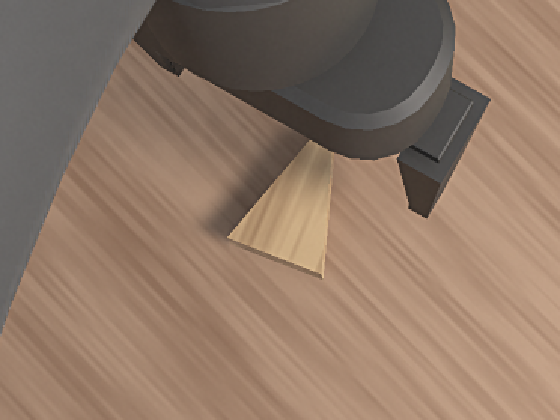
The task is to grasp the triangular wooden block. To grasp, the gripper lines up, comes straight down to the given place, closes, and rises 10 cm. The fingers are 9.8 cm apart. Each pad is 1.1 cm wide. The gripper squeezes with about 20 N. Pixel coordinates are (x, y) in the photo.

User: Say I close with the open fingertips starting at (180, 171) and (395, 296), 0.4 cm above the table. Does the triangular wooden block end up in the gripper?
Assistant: Yes
